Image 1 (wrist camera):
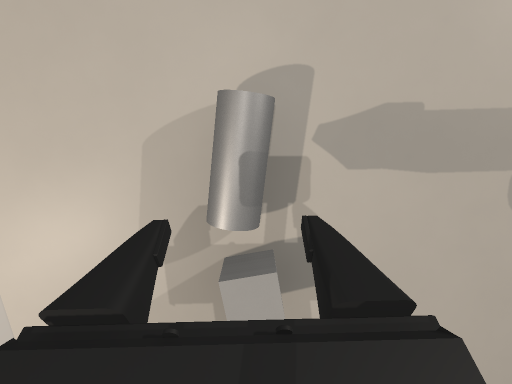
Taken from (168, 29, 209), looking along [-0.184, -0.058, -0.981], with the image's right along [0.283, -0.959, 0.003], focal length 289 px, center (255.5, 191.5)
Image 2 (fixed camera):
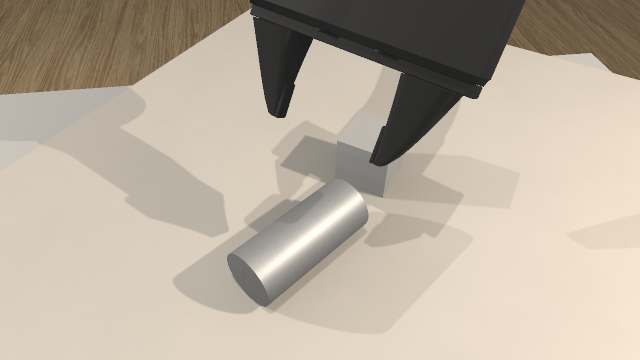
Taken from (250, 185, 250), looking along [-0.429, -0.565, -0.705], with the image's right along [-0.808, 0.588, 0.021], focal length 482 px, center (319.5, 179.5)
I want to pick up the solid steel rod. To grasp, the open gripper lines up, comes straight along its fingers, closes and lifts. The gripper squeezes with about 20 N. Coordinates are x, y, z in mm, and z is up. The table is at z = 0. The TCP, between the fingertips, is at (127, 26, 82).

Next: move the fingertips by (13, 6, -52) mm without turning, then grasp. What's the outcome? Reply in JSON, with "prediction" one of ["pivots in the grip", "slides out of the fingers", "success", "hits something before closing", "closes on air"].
{"prediction": "slides out of the fingers"}
